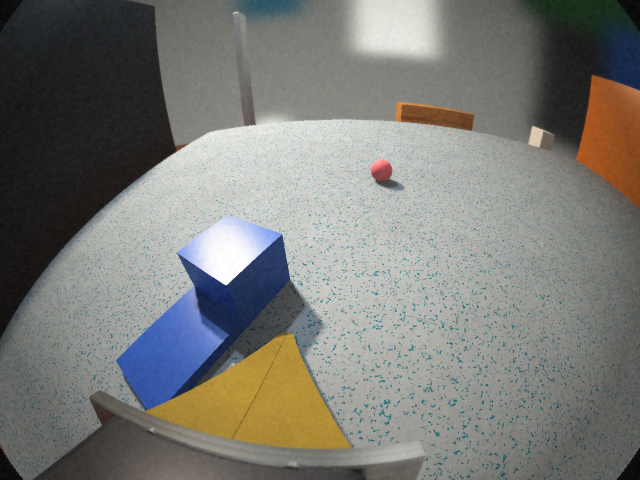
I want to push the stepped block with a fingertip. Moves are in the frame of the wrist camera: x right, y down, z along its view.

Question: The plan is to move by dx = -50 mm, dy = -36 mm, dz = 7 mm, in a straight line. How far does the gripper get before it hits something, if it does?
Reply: About 29 mm

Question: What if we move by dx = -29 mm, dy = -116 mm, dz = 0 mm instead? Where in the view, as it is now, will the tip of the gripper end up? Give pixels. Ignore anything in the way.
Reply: (241, 139)
